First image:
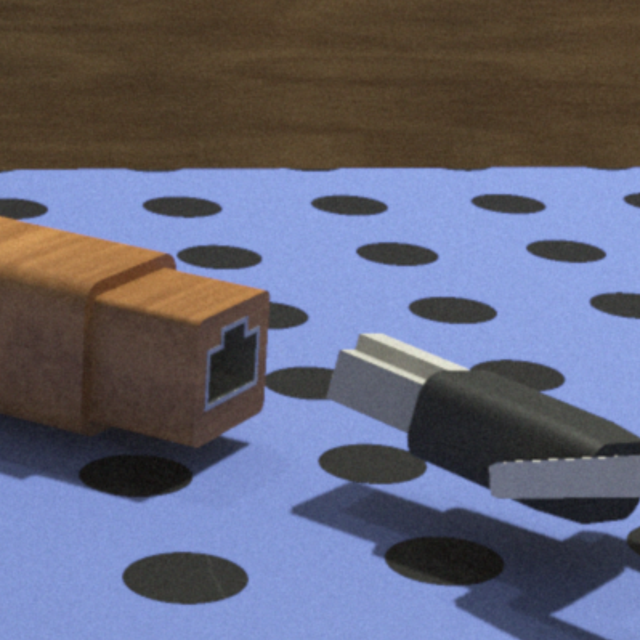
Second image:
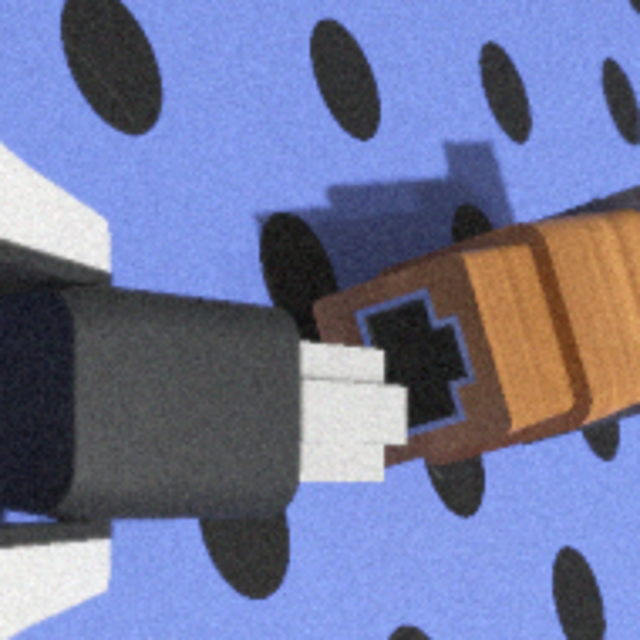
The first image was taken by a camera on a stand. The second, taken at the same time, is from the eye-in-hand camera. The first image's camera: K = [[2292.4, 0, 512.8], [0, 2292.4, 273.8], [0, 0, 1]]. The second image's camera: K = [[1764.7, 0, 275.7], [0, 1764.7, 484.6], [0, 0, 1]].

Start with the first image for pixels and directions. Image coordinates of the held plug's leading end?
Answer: (358, 373)

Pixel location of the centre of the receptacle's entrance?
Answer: (232, 367)

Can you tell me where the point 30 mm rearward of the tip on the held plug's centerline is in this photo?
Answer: (544, 452)

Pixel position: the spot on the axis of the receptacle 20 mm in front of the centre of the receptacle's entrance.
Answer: (366, 399)

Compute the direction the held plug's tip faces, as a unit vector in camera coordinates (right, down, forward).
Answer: [-0.80, -0.30, 0.52]

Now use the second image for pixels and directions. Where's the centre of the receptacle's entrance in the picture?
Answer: (410, 365)

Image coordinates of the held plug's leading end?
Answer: (355, 416)

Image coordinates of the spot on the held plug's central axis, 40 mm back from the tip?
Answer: (30, 401)

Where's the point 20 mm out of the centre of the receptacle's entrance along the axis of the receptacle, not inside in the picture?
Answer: (309, 392)

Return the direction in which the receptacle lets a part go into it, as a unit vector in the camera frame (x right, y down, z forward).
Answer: [0.51, -0.18, 0.84]

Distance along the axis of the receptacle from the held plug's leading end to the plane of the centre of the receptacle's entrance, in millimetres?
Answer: 17.0 mm

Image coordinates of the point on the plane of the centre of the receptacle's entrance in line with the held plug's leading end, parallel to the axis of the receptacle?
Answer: (437, 391)

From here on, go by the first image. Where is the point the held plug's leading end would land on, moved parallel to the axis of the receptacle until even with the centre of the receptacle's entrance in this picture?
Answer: (245, 346)

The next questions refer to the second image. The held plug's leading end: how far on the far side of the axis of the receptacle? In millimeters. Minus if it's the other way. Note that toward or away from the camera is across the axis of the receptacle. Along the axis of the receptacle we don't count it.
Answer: -2.1

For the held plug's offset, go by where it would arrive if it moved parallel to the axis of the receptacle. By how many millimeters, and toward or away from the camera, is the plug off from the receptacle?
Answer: 2.1 mm toward the camera.

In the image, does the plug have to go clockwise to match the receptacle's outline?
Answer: No.

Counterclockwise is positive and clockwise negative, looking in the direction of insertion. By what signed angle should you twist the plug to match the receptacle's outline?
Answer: +13°

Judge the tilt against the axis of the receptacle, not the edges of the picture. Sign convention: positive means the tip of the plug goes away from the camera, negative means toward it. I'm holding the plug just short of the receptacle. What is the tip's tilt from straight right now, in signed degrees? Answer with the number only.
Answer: -5

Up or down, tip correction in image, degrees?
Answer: Up 11°

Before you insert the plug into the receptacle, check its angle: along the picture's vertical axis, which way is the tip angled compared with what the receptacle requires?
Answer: Down

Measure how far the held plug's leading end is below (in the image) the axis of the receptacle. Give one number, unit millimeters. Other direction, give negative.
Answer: 3.2
